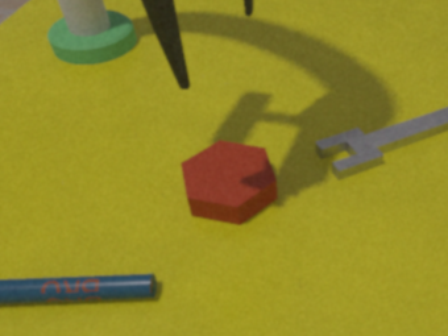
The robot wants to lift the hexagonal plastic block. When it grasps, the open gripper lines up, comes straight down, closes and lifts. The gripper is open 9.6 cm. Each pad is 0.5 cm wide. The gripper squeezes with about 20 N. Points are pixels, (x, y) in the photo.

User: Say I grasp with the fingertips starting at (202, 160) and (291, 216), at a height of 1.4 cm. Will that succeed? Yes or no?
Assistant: No
